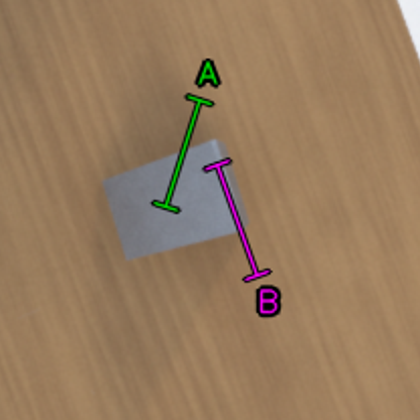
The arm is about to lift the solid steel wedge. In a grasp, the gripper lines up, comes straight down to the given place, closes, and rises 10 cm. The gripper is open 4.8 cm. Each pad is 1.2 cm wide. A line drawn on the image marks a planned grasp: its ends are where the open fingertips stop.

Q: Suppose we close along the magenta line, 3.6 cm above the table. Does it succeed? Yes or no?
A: No
